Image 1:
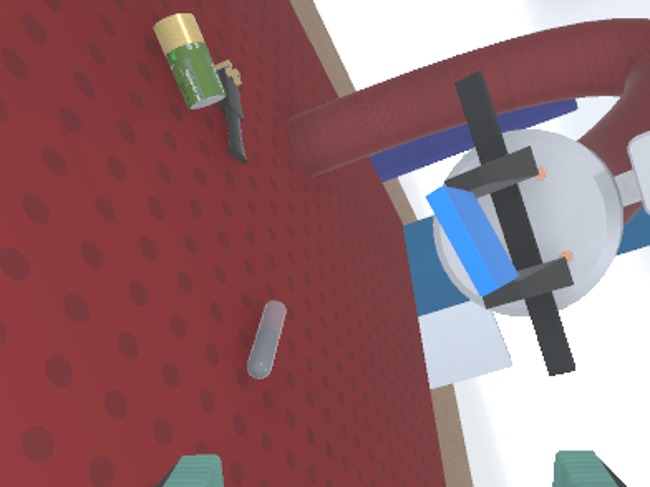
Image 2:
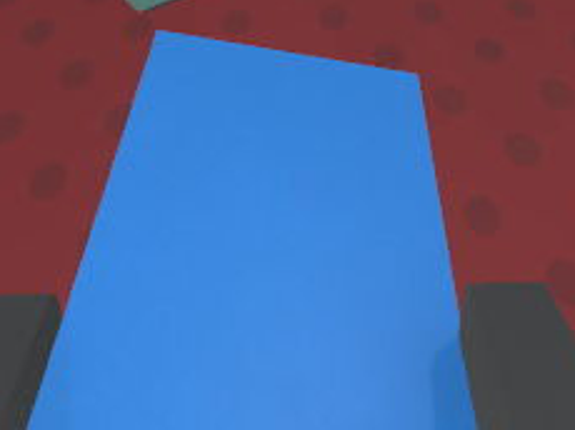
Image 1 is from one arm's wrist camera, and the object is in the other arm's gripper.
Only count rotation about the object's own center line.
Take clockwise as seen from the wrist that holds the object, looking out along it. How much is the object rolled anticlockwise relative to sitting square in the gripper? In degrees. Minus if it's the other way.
-11

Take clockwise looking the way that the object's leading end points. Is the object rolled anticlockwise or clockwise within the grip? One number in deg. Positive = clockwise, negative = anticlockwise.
11

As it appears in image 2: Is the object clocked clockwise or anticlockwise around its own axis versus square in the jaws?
clockwise

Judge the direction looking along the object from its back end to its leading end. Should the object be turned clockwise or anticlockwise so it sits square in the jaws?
anticlockwise
